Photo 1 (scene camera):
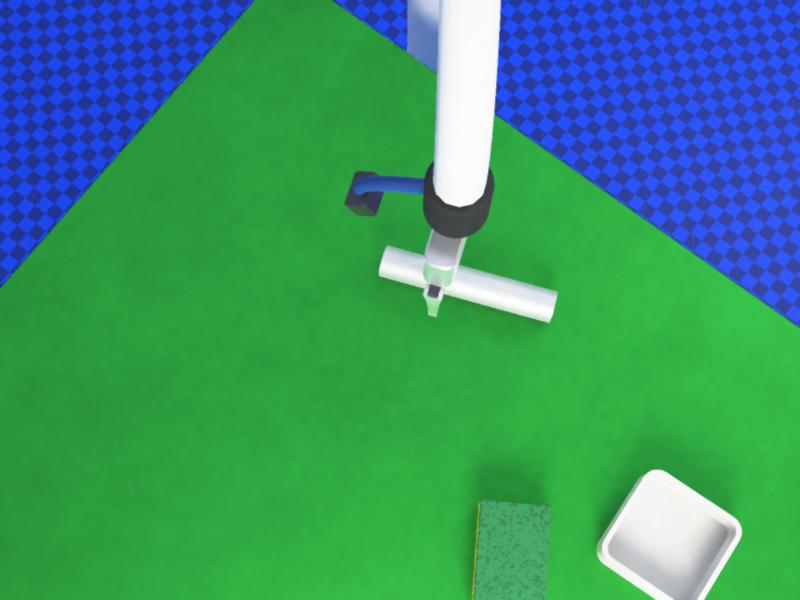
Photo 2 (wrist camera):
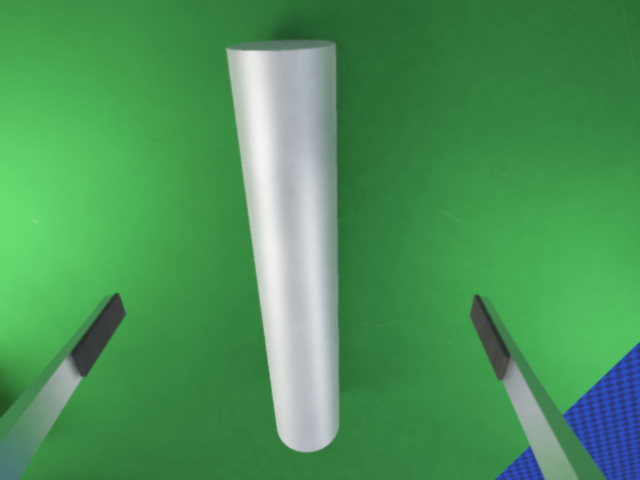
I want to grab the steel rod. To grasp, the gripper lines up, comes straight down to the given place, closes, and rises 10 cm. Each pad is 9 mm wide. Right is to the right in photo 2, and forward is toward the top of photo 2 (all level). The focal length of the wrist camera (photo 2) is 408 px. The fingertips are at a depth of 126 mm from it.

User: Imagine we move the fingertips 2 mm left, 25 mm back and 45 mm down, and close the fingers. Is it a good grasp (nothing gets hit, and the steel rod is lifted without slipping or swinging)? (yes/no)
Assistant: yes

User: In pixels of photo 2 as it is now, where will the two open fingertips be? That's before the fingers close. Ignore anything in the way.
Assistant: (177, 280) and (424, 281)

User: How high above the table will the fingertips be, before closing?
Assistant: 13 mm

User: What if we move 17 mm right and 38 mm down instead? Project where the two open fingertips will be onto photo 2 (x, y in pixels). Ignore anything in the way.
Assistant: (208, 242) and (486, 242)

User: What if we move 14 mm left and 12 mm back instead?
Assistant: (89, 331) and (420, 332)
